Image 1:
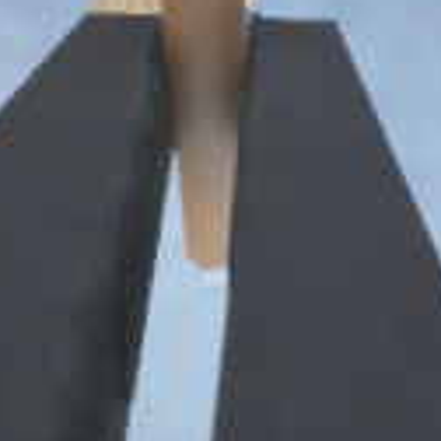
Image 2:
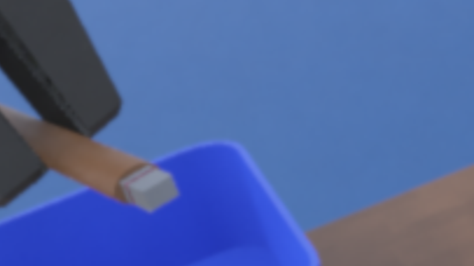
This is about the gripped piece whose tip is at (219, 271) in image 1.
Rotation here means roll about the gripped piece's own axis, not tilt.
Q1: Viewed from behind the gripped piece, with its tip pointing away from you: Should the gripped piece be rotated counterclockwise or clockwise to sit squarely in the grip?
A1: Clockwise
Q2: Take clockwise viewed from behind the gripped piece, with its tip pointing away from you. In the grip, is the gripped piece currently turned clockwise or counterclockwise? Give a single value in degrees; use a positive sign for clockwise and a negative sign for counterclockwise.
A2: -10.0
